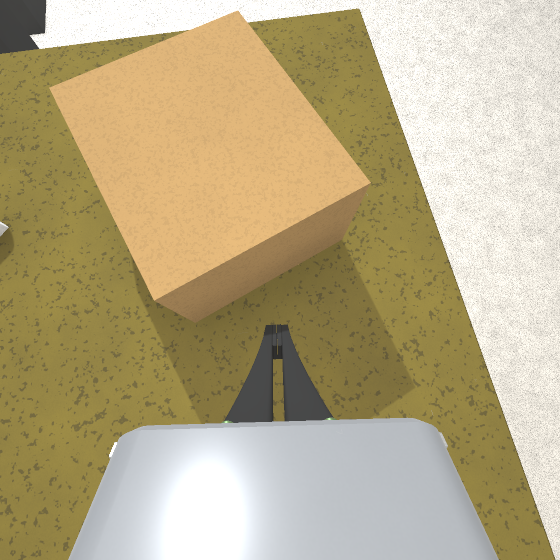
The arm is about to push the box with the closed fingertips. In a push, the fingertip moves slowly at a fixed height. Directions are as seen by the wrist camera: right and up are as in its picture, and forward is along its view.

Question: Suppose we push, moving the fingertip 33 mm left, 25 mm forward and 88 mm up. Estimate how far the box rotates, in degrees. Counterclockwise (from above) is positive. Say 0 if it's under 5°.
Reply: 0
